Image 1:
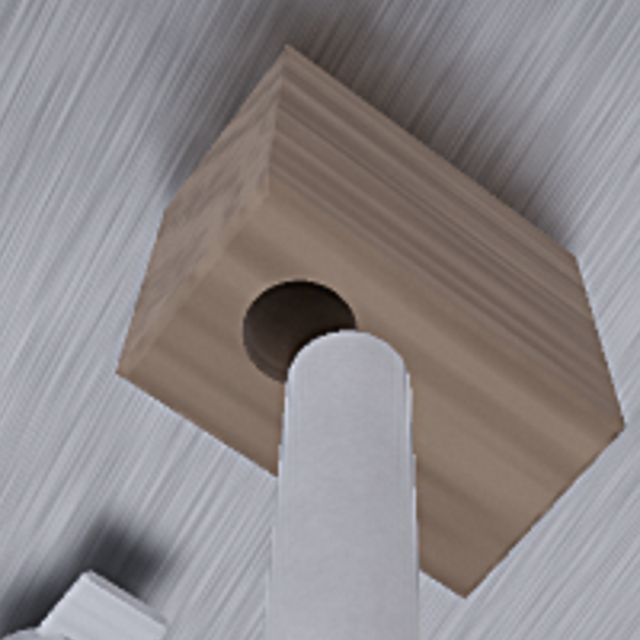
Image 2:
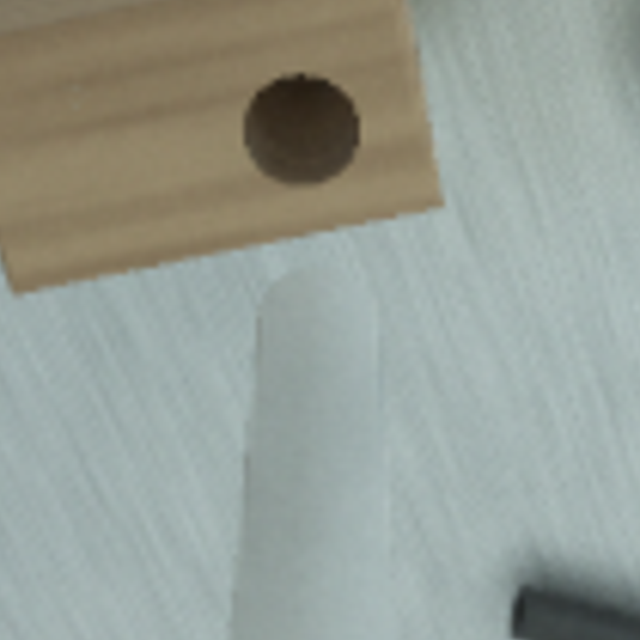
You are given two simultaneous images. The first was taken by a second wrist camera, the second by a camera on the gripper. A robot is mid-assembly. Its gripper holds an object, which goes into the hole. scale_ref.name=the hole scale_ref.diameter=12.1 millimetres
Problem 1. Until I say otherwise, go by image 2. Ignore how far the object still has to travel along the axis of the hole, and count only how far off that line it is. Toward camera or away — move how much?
8.5 mm toward the camera.

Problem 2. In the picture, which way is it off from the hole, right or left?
right
